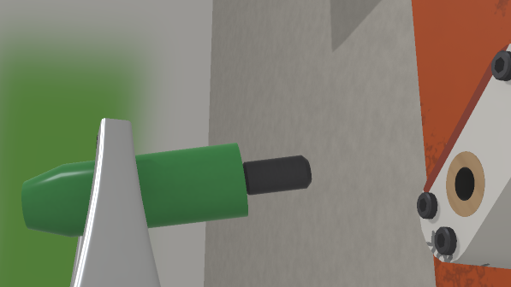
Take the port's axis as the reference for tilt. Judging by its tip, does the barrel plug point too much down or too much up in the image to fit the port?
up

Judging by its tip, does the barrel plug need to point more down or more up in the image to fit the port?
down

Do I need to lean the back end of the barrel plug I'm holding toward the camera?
Yes.

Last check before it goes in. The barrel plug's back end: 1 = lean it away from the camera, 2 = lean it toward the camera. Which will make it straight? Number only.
2

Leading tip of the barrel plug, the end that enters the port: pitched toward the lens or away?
Toward the lens

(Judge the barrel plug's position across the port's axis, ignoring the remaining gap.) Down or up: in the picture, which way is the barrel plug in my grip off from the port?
down

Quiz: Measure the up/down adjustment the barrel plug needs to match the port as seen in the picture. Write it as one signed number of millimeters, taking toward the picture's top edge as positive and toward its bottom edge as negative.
+0.8 mm

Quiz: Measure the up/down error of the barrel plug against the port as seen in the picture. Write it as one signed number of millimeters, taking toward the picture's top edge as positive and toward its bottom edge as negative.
-0.8 mm

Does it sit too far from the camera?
No.

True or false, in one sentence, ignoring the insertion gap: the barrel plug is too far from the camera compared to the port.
False, it is not too far from the camera.
